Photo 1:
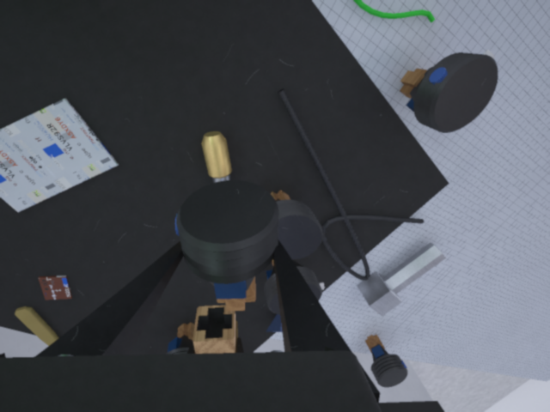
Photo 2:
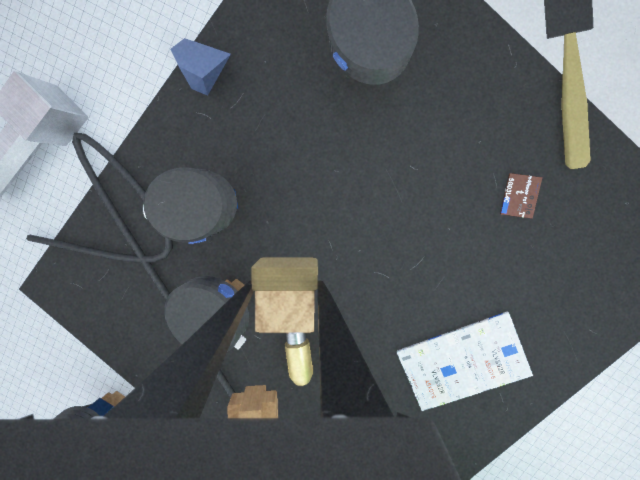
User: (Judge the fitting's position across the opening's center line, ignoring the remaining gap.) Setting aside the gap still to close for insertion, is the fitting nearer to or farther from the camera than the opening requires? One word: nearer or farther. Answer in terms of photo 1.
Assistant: nearer

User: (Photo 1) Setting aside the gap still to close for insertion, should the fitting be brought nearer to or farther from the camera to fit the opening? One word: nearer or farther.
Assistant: farther

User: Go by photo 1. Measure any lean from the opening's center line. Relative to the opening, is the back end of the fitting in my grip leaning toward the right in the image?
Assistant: No

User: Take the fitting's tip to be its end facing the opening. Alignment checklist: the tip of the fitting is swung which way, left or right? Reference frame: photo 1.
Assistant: right

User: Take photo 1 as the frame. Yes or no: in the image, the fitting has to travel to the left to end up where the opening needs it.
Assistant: Yes

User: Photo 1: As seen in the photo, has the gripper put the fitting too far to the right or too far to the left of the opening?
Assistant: It has put it too far to the right.
